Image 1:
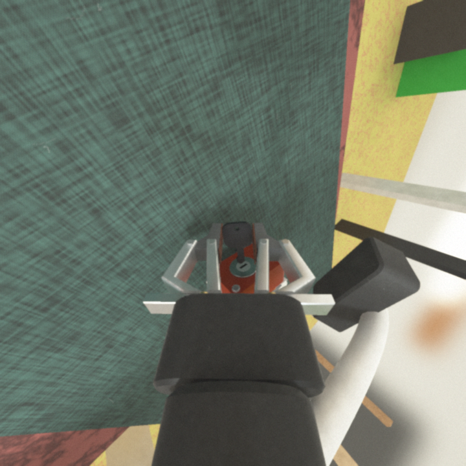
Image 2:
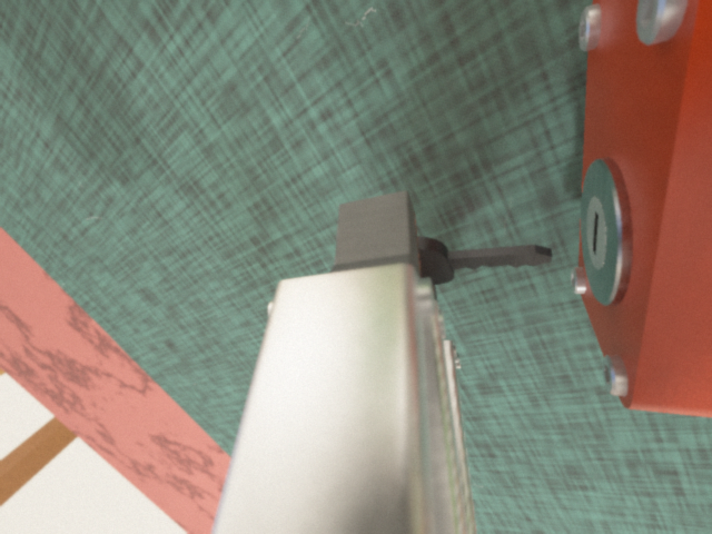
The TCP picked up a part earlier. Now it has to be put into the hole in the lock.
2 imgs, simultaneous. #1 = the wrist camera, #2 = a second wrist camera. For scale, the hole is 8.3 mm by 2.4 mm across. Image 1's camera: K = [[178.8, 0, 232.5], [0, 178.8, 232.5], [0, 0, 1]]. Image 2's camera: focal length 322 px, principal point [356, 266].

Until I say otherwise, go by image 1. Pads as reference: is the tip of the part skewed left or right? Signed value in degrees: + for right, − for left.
5
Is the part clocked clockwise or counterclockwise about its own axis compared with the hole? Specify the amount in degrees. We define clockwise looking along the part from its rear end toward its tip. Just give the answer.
clockwise, 39°
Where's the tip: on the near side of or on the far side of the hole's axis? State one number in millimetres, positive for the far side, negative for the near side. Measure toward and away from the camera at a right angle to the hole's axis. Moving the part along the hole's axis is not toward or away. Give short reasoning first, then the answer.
Image 1: tip at [240, 262], hole at [243, 266]
Image 2: tip at [551, 255], hole at [595, 233]
Let g be the gap along the axis, d the offset away from image 1's camera, and s the offset to the right in image 1
s ≈ -2.0 mm
In image 1 it looks 3.0 mm out along the axis: 0.71 g + 0.71 d + 0.01 s = 3.0
In image 2 it looks 7.2 mm out along the axis: 0.98 g + 0.1 d - 0.18 s = 7.2
Solving: g = 7.3 mm, d = -3.0 mm
Answer: -3.0
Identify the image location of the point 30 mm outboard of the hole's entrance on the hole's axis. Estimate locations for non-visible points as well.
[240, 240]
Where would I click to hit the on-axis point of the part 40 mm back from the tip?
[236, 226]
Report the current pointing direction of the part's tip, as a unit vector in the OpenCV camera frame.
[0.11, 0.82, 0.56]
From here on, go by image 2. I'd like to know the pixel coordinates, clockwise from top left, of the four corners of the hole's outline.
[595, 210], [598, 215], [595, 255], [592, 249]
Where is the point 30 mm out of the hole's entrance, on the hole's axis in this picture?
[434, 247]
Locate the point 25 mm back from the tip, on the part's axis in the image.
[425, 263]
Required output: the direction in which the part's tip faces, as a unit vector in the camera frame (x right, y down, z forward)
[0.90, -0.06, -0.42]
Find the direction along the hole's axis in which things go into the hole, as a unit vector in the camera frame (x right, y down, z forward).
[0.90, -0.06, -0.42]
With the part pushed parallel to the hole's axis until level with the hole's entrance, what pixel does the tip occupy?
[596, 252]
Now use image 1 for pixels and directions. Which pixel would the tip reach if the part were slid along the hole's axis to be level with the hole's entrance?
[241, 268]
